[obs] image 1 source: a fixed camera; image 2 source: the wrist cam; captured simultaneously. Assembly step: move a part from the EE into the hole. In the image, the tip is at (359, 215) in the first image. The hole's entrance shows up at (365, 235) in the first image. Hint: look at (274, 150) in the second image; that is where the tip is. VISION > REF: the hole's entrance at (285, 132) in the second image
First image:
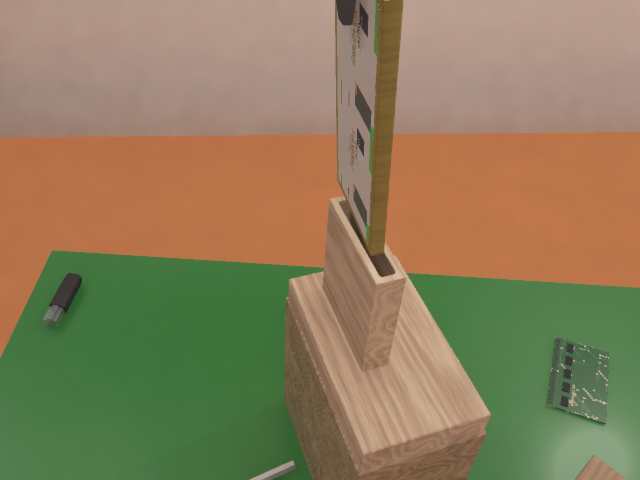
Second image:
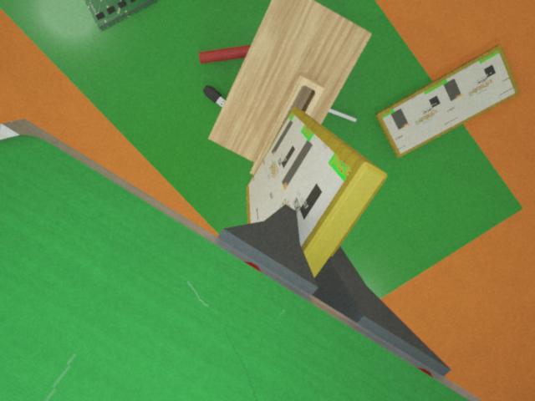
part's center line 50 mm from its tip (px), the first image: (361, 143)
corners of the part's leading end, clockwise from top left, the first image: (339, 181), (348, 179), (381, 253), (371, 255)
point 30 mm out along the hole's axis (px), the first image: (371, 190)
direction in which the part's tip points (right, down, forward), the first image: [0.03, 0.63, 0.77]
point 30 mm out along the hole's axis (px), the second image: (284, 143)
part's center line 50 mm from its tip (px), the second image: (282, 172)
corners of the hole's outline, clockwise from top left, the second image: (303, 84), (316, 91), (270, 177), (257, 171)
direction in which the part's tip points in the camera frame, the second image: [-0.06, -0.33, 0.94]
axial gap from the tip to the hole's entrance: 3 mm
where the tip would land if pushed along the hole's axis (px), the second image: (274, 149)
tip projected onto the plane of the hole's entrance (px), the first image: (358, 219)

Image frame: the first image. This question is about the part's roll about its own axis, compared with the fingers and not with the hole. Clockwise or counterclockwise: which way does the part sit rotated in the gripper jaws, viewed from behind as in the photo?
Counterclockwise

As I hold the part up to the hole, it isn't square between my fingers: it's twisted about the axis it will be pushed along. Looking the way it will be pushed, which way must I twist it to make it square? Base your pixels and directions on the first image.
Clockwise

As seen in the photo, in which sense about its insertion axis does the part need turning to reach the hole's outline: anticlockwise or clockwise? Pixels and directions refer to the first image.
anticlockwise

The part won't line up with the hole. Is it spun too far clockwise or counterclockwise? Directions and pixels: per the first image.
It's spun 3.2° too far clockwise.

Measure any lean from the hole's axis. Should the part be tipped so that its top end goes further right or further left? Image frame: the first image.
right

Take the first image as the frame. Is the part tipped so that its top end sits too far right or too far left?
left

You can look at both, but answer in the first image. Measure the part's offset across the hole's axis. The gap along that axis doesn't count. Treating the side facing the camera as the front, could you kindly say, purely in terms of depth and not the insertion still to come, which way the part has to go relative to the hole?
Toward the front

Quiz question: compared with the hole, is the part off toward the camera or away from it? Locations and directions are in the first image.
Away from it

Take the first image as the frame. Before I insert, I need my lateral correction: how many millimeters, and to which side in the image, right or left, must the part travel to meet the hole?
5 mm, right

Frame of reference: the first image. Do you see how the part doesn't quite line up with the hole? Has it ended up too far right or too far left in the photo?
It's ended up too far left.

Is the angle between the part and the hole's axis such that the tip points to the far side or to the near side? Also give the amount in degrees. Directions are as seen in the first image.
far side, 6.7 deg

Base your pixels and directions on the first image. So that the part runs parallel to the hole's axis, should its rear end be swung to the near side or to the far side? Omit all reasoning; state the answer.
far side

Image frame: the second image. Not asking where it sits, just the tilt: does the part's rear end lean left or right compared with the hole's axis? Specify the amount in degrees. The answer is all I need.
right, 7.5 deg
